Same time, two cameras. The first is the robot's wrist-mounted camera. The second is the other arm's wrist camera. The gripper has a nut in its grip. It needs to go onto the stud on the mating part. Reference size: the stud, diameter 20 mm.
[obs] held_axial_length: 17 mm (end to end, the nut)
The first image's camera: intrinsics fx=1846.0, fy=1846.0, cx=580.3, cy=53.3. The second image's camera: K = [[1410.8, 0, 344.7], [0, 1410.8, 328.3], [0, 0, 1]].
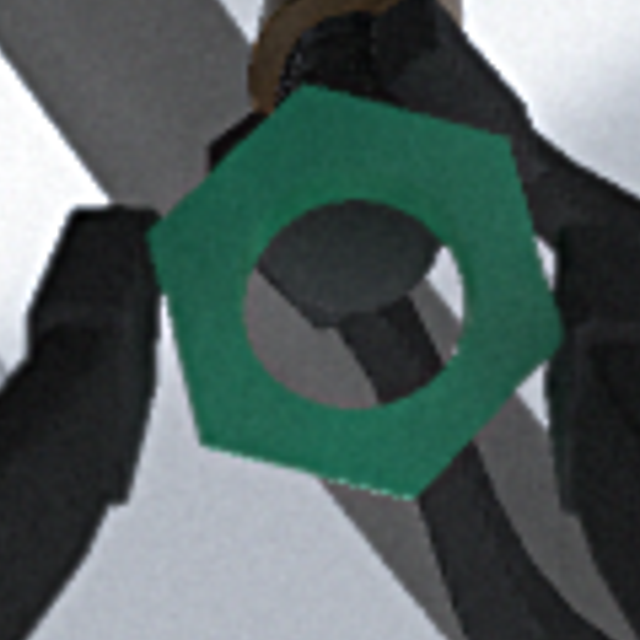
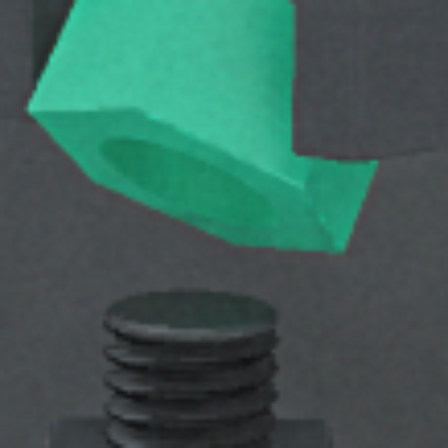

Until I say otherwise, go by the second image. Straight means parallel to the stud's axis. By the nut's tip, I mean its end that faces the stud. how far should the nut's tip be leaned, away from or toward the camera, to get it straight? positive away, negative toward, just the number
+26°
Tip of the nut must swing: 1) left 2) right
2
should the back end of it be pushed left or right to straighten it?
left
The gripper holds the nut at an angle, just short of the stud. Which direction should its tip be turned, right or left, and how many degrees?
Right, 22 degrees
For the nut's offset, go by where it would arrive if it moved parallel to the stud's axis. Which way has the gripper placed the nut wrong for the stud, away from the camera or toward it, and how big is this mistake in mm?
Toward the camera, 2 mm.
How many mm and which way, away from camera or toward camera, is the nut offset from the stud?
2 mm toward the camera.
